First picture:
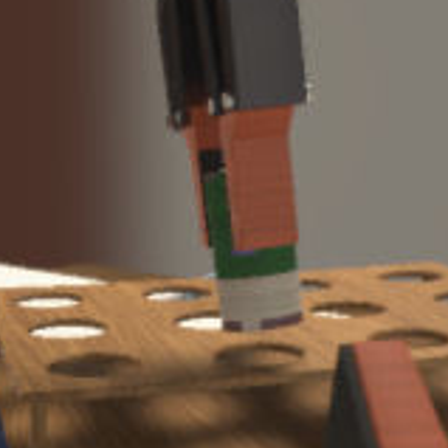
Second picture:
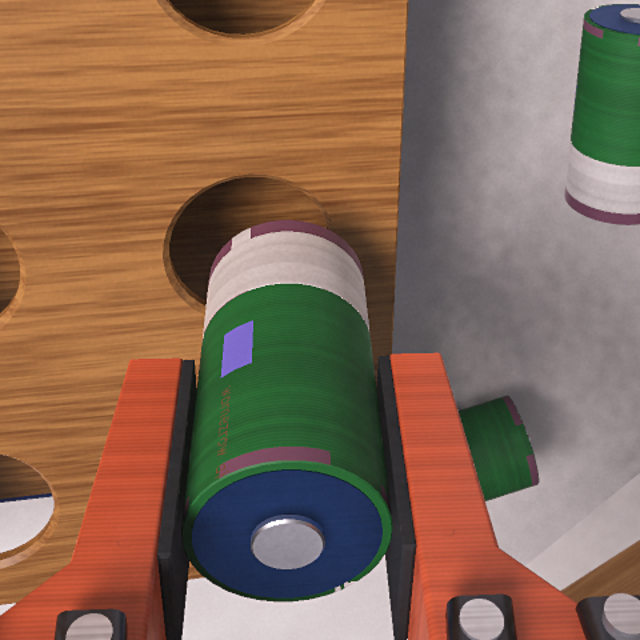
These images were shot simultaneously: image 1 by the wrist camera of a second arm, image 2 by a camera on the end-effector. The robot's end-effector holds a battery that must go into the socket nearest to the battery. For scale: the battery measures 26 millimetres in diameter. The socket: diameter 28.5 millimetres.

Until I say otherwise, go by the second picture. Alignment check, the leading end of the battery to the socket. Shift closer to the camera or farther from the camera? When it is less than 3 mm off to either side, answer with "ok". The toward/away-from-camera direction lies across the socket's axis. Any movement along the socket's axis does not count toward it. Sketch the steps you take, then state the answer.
The second picture: tip at (286, 282), socket at (250, 251)
The first picture: tip at (262, 325), socket at (258, 352)
Let g be the gap along the axis, d the offset away from the second picture's camera, and s the offset to the right in the second picture
s ≈ 5.1 mm
In the second picture it looks 6.2 mm out along the axis: 0.53 g + 0.85 d - 0.02 s = 6.2
In the first picture it looks 8.5 mm out along the axis: 0.97 g - 0.11 d - 0.22 s = 8.5
Solving: g = 10.0 mm, d = 1.1 mm
So: ok
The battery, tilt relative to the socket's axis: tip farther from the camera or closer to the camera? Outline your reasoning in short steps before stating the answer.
If it were straight, the battery would be seen about 34° from end-on
It's seen about 38° from end-on
Its back end leans 38 - 34 = 4° farther from the camera, so its tip points closer to the camera
So: closer
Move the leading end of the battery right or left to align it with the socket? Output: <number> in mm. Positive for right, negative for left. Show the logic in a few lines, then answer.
Tip at (286, 282), socket at (250, 251)
Gap along the axis ≈ 10.1 mm
Pushed straight in, it lands at (280, 251)
Its miss has a component of 28.8 px right
Scale that way ≈ 5.65 px/mm
Offset = 28.8 / 5.65 = 5.1 mm
So: -5.1
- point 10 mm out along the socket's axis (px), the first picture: (258, 322)
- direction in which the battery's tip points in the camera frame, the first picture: [0.12, 0.99, -0.09]
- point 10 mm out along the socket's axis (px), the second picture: (255, 282)
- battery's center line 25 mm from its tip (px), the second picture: (287, 389)
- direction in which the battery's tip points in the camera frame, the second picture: [-0.06, -0.48, 0.87]
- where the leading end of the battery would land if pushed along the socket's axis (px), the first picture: (262, 356)
